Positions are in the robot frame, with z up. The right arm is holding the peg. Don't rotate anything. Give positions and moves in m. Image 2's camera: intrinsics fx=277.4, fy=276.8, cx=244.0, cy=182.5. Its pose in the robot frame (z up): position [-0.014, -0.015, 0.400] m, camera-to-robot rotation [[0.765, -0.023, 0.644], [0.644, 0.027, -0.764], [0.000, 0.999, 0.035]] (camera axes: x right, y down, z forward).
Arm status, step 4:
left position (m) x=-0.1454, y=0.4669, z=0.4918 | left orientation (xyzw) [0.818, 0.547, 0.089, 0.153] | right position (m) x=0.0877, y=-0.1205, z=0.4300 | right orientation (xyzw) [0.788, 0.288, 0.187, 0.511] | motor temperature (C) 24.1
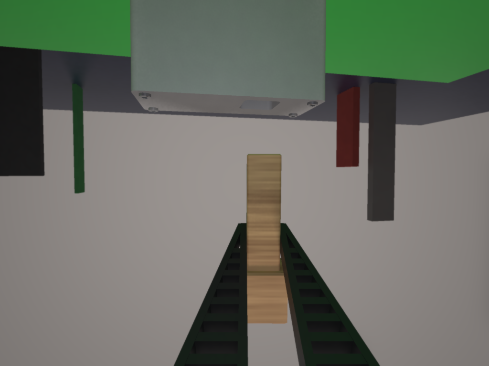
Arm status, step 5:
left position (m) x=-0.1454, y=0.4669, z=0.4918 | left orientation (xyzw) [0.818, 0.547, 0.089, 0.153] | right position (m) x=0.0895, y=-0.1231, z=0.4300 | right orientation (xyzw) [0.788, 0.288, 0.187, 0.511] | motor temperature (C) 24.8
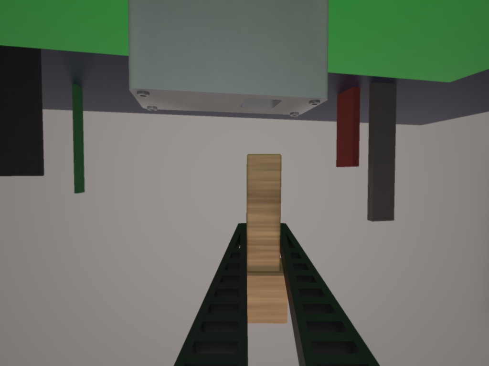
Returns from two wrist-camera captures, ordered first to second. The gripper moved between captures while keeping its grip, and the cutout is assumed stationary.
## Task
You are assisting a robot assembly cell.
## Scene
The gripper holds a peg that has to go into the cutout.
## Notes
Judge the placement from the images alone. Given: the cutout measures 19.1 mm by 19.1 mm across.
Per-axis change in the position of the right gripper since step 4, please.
x=0.0018, y=-0.0026, z=0.0000
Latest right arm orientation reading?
[0.788, 0.288, 0.187, 0.511]
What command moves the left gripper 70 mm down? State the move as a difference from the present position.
x=0.0000, y=0.0000, z=-0.0700
